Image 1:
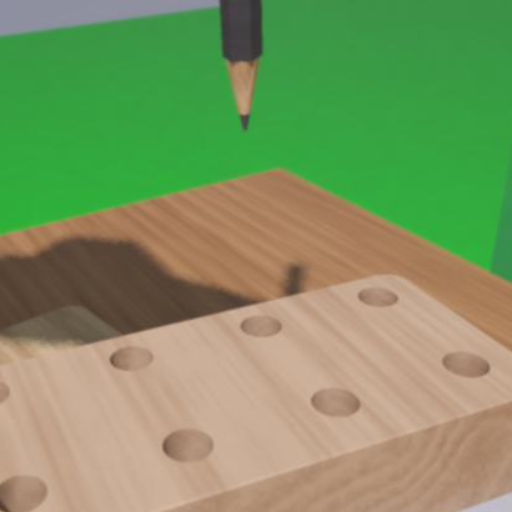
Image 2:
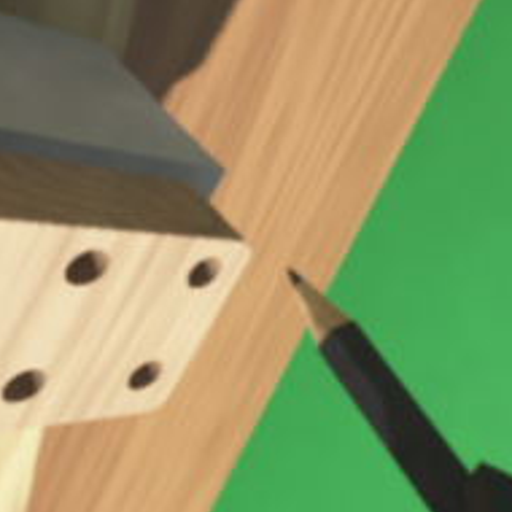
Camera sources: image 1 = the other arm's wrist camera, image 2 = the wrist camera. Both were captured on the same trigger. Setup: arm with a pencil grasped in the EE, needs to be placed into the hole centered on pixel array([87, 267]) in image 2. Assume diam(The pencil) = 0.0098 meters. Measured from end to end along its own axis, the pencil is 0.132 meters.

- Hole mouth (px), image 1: (261, 326)
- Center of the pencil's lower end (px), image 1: (245, 130)
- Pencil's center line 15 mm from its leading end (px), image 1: (243, 72)
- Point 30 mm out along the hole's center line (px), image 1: (263, 212)
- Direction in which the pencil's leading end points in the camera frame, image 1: [0.09, 0.81, 0.58]
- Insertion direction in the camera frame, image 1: [0.04, 0.87, 0.49]
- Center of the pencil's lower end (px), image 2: (288, 269)
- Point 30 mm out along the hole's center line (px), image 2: (155, 359)
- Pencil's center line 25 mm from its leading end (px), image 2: (357, 363)
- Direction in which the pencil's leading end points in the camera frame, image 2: [-0.56, -0.60, 0.57]
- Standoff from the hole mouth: 39.2 mm
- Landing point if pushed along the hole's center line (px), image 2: (185, 161)
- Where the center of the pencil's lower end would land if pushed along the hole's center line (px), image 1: (243, 267)

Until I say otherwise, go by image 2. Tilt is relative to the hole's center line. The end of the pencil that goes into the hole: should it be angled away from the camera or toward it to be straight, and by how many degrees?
Toward the camera, 2°

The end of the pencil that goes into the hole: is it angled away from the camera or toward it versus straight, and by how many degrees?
Away from the camera, 2°

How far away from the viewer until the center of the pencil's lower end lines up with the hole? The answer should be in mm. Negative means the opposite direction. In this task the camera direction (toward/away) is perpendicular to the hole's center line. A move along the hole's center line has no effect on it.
8.1

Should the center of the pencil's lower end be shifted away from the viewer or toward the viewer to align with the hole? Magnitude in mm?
8.1 mm away

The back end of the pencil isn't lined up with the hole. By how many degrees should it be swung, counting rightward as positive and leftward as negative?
+6°

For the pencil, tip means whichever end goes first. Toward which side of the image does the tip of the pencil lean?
Right
